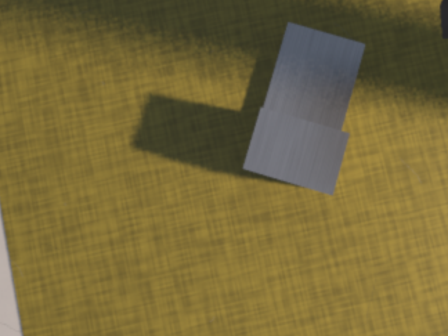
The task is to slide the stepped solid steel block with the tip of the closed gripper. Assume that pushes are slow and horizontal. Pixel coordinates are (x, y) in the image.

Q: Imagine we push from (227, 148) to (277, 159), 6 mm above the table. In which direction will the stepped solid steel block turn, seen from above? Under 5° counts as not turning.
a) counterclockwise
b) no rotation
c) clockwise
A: a
